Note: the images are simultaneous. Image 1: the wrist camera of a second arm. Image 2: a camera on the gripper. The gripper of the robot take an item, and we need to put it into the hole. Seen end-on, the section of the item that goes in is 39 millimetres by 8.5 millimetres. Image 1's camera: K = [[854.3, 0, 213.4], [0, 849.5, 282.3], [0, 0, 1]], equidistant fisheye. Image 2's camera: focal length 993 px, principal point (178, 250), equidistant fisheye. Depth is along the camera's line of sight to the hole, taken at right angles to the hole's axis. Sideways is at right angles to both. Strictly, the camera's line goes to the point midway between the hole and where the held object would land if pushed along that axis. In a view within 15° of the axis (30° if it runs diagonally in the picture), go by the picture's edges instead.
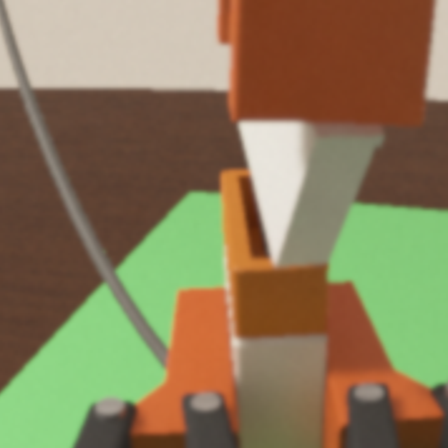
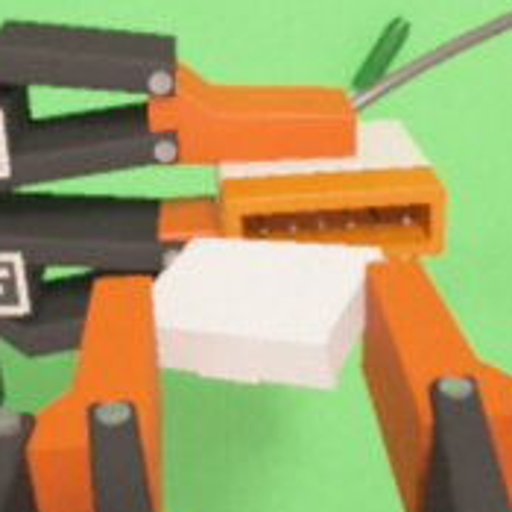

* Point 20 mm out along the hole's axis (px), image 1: (266, 105)

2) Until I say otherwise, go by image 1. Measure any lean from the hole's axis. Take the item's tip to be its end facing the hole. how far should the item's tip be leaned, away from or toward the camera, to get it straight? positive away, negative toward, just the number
-30°

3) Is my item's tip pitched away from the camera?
Yes.
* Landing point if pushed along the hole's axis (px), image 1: (276, 237)
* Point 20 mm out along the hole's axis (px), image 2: (355, 273)
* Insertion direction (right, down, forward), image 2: [-0.02, -0.43, 0.90]
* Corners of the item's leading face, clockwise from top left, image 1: (229, 85), (275, 83), (328, 264), (274, 268)
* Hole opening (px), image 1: (268, 211)

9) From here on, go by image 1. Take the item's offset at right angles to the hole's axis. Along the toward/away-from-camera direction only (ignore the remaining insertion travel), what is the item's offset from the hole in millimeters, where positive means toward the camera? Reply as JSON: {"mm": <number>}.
{"mm": 11.6}

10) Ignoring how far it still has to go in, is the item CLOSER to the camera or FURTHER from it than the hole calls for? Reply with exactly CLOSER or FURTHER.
CLOSER

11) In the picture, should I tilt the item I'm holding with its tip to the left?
No

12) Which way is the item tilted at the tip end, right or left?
Left
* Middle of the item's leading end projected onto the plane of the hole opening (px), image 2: (281, 233)
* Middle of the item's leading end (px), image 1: (275, 167)
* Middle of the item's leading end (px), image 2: (288, 261)

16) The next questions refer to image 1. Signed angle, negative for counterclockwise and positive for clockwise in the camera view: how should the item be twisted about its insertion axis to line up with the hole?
9°

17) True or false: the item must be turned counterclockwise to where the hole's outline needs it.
False

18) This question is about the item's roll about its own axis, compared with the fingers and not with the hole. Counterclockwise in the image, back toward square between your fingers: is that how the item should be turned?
No
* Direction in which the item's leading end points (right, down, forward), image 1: [-0.12, 0.54, 0.83]
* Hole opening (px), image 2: (337, 229)
